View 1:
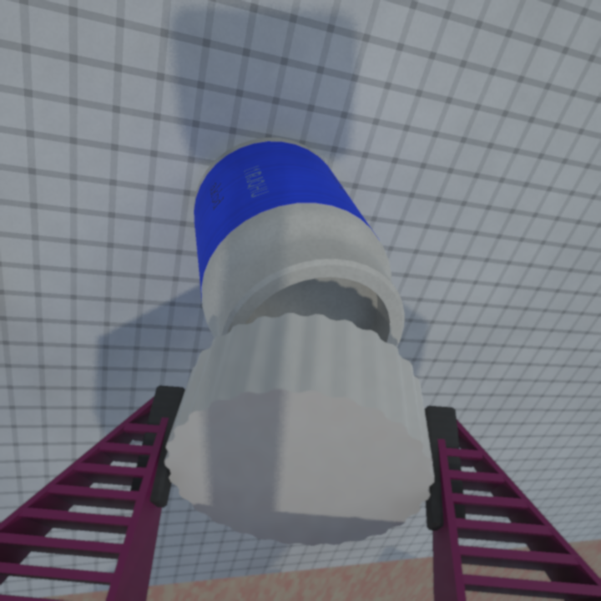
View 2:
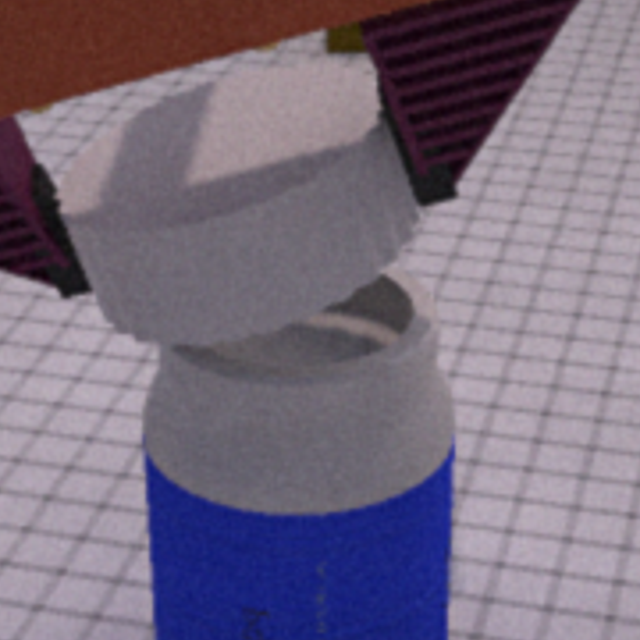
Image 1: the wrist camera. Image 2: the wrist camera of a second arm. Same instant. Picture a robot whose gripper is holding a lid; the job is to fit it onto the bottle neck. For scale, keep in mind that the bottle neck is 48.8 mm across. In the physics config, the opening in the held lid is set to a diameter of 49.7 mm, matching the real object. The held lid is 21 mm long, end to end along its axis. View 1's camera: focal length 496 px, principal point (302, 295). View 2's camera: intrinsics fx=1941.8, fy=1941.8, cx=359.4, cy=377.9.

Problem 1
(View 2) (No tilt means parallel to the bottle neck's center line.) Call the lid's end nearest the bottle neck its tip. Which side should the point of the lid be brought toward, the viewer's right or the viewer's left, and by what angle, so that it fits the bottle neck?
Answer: The viewer's left, 17°

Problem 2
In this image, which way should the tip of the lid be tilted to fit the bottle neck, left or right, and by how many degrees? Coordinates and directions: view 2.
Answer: Left, 17 degrees

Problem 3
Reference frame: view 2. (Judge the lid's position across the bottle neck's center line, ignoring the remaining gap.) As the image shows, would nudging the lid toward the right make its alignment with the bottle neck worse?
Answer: No

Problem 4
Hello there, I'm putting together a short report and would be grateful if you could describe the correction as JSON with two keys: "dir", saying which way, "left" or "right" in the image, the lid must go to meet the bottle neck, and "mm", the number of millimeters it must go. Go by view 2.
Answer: {"dir": "right", "mm": 6}

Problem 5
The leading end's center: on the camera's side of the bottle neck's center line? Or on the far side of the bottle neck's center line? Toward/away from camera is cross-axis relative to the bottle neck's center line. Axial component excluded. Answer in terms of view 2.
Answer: Camera's side

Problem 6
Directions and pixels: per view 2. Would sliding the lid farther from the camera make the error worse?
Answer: No
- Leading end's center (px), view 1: (304, 401)
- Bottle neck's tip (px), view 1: (316, 341)
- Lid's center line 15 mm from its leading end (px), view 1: (299, 455)
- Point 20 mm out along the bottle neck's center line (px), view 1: (337, 399)
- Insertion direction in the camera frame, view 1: [-0.22, -0.58, 0.79]
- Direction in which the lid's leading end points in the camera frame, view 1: [0.07, -0.61, 0.79]
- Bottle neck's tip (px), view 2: (298, 309)
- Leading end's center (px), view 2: (259, 253)
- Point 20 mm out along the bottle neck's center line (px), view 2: (296, 203)
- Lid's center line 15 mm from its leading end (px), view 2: (230, 174)
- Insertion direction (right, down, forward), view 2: [-0.01, 0.86, 0.51]
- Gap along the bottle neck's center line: 14 mm
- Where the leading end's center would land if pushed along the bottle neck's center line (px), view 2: (260, 326)
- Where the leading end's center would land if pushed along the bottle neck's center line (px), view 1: (293, 362)

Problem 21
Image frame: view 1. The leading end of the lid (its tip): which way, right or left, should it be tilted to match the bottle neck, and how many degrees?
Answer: Left, 16°

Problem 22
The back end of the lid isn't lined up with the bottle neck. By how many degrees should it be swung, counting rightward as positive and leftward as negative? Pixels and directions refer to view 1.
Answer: +16°
